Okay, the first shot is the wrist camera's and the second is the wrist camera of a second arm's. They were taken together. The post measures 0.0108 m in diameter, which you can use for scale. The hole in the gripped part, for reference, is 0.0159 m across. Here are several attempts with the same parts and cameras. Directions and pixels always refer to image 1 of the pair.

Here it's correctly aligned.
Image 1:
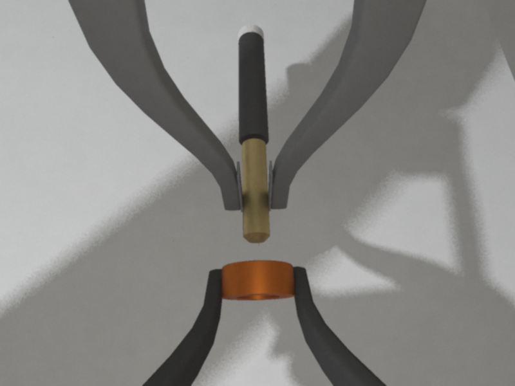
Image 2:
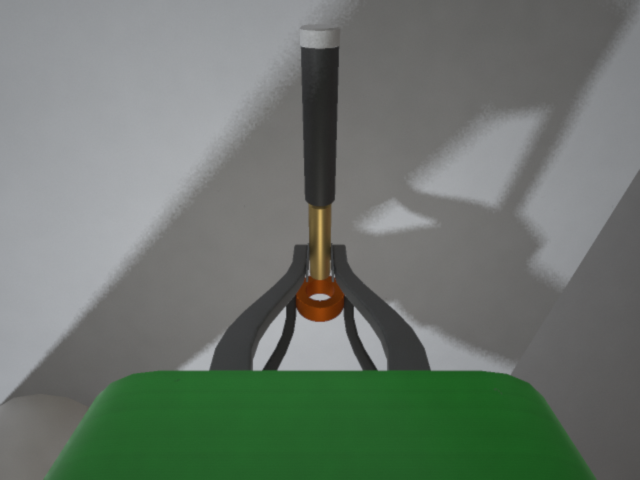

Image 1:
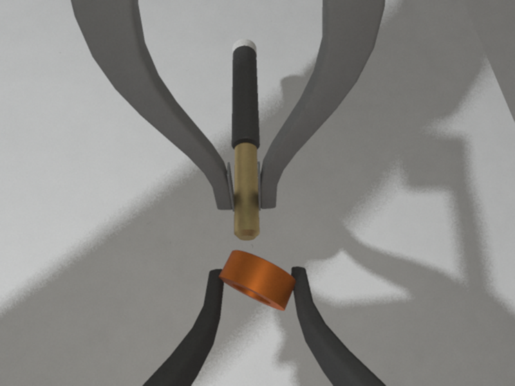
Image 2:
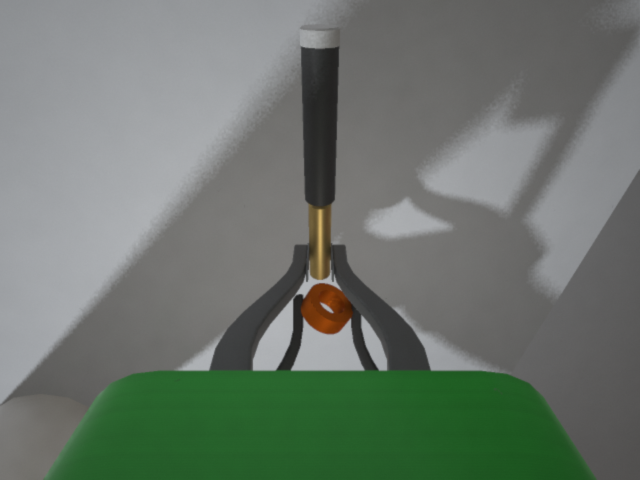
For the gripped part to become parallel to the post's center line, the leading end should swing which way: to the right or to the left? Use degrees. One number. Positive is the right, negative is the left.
-27
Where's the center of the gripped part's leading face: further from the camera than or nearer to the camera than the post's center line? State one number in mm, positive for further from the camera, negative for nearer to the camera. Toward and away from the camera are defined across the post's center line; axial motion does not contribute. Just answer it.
-6
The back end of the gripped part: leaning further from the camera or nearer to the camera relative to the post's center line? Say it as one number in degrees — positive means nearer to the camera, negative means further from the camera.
-1
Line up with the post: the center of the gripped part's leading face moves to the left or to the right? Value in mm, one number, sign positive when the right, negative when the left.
-6
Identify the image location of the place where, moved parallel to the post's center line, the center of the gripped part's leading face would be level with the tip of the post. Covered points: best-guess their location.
[262, 233]
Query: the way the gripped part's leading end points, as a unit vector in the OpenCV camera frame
[0.43, -0.82, 0.39]

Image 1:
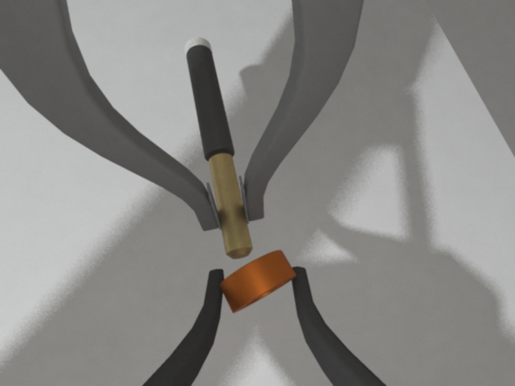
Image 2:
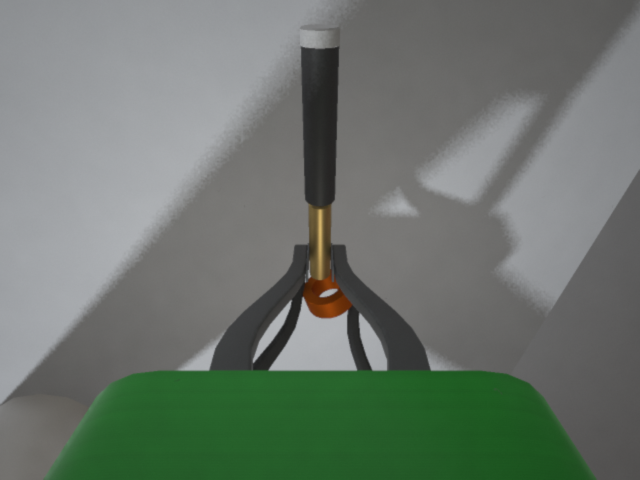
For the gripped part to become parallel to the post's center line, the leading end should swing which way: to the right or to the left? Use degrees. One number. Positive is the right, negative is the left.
16
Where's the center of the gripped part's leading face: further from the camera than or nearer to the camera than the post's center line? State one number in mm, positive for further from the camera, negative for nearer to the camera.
-2
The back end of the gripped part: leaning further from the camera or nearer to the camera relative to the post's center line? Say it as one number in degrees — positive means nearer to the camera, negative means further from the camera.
-1
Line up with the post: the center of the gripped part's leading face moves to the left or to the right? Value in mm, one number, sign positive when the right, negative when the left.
-3
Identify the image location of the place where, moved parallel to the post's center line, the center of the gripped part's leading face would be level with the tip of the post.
[248, 253]
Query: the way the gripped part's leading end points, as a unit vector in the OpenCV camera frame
[-0.48, -0.81, 0.34]

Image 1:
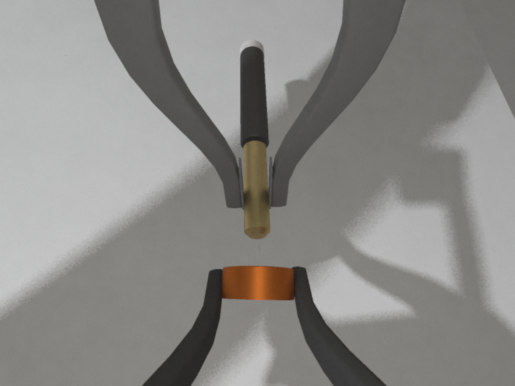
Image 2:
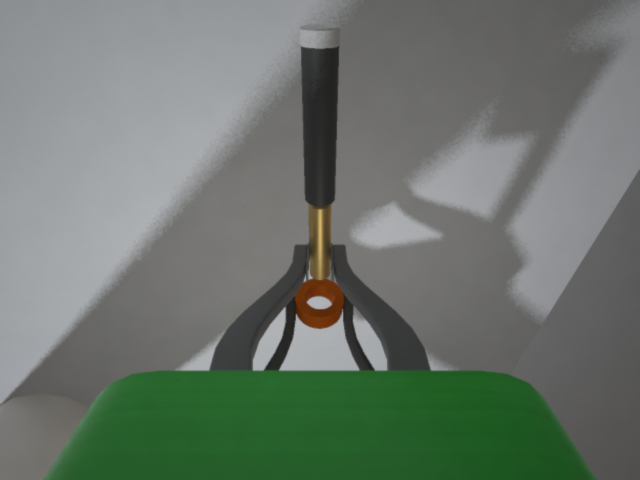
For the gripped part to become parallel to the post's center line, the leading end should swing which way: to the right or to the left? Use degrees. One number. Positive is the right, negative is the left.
-3
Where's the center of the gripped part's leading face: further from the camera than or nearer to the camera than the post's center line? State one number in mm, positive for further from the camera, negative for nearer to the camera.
-2
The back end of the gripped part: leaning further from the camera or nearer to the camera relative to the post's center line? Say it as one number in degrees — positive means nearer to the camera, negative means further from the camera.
-10
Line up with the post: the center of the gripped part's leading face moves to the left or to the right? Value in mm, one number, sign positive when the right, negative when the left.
0
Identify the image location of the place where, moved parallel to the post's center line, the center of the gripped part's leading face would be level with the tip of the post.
[257, 234]
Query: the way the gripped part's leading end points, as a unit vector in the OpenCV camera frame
[0.02, -0.95, 0.31]
